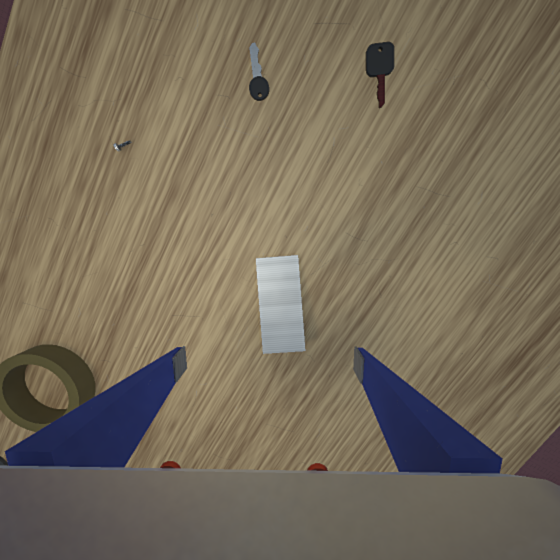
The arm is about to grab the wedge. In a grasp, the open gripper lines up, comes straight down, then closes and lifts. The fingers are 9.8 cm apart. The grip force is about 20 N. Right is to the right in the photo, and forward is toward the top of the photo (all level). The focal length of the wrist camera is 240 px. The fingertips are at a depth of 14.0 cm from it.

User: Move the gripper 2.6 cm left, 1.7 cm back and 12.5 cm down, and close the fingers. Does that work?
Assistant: No
